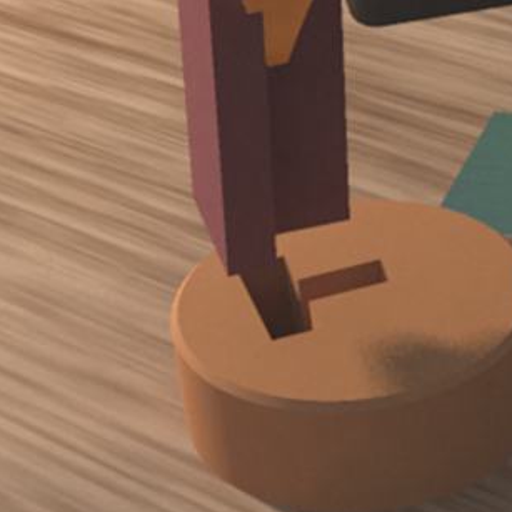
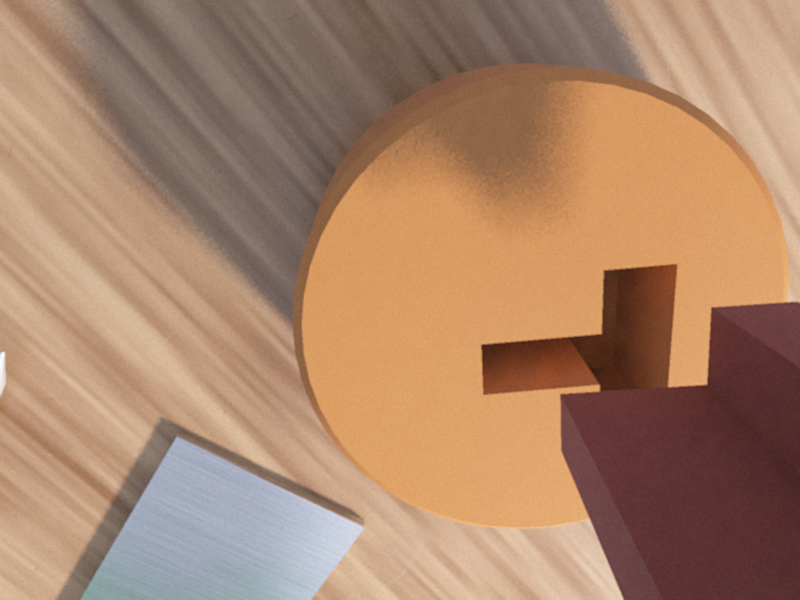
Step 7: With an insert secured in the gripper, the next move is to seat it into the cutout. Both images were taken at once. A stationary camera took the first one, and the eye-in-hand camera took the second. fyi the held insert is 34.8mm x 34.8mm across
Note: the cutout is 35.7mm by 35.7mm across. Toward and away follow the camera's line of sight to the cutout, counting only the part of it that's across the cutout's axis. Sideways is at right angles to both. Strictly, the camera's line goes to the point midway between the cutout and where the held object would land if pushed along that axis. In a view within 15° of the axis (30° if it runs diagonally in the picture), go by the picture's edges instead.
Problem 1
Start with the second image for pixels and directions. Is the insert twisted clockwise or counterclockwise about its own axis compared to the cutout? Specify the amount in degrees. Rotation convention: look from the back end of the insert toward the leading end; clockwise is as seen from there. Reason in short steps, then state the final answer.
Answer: Across its leading end, its midline runs from (560, 422) to (787, 408)
Matched to the cutout, that would run from (560, 422) to (787, 408)
So it's rolled about 0°
So: 0°
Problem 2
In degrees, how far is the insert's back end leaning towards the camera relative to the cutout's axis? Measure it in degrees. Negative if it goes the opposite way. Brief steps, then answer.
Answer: Leading end at (672, 415)
30 mm back along its center line: (773, 536)
If it were straight, that would be at (784, 554)
The difference has a component of 20.1 px closer to the camera
At about 6.68 px/mm, that's 20.1 / 6.68 = 3.0 mm
Its back end leans asin(3.0 / 30) = 6° that way, so its leading end points farther from the camera
So: +6
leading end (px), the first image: (277, 222)
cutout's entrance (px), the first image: (320, 286)
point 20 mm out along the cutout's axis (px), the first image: (311, 219)
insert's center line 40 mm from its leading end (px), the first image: (269, 87)
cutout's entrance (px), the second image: (576, 361)
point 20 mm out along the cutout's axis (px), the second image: (612, 417)
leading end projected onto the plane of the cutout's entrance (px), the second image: (623, 354)
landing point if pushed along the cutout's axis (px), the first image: (287, 296)
